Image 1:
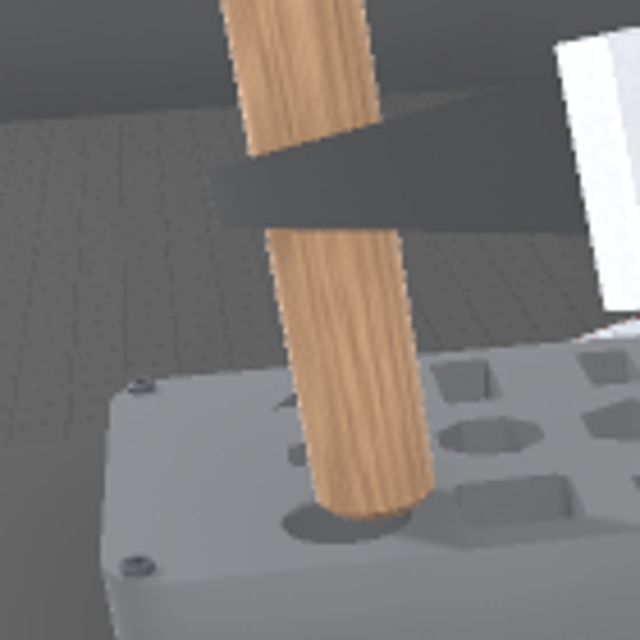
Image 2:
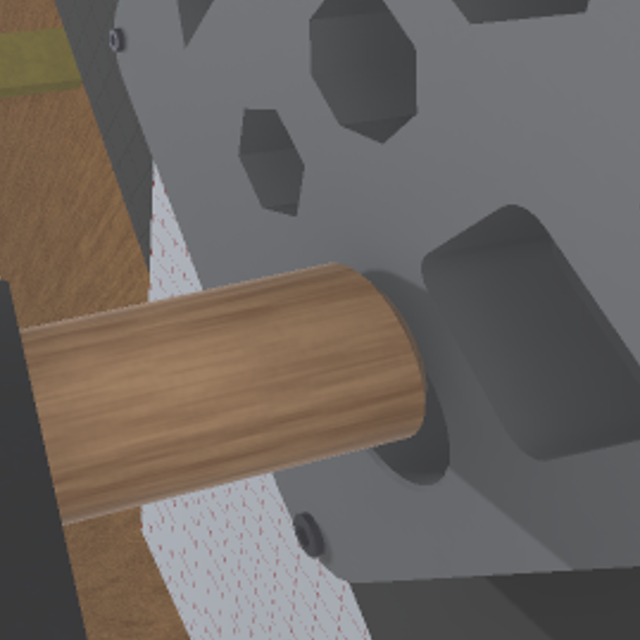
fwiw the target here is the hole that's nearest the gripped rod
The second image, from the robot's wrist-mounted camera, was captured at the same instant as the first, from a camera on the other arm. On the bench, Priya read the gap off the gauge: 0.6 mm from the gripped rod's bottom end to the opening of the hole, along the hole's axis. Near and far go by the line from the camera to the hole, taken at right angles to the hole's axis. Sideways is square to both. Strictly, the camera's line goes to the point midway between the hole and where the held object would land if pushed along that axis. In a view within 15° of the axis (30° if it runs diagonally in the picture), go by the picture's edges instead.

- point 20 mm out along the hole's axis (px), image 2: [226, 423]
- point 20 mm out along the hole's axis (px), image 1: [331, 388]
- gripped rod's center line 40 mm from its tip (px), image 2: [53, 418]
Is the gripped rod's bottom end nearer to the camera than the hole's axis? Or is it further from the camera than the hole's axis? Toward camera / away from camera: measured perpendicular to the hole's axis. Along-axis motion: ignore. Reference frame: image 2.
nearer
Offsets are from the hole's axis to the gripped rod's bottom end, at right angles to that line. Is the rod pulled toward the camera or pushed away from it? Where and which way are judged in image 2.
pulled
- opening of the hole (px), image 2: [380, 391]
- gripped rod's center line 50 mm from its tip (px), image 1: [319, 161]
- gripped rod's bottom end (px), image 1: [377, 500]
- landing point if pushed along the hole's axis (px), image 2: [383, 342]
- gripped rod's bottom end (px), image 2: [378, 342]
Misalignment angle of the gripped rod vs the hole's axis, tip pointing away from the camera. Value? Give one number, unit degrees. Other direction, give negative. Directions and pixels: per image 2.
-3
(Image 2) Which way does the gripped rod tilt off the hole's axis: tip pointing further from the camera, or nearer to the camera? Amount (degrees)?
nearer, 3 degrees
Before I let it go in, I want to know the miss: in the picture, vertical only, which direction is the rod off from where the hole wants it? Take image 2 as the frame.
Up
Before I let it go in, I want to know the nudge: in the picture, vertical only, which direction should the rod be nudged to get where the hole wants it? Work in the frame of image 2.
Down
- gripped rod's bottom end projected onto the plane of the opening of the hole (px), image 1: [378, 504]
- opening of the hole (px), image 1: [347, 518]
